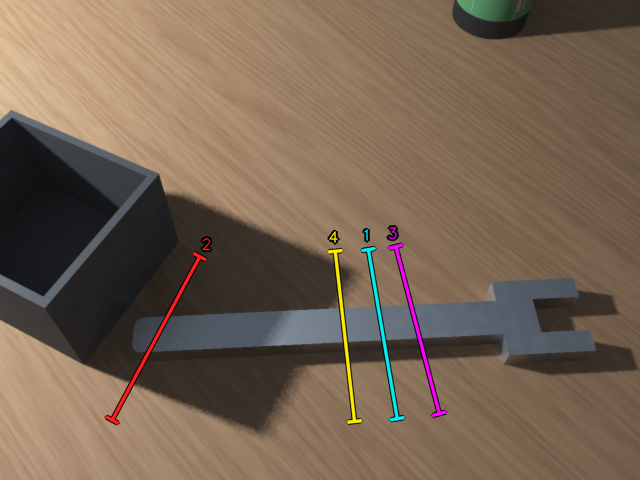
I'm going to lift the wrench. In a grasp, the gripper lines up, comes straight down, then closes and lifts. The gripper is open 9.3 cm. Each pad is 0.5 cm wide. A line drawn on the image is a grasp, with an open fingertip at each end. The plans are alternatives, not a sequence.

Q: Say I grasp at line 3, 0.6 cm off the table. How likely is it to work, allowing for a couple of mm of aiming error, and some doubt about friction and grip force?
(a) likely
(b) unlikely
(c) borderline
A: a

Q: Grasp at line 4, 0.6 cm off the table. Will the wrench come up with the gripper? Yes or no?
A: Yes

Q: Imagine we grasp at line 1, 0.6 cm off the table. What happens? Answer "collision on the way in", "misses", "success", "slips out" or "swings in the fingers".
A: success
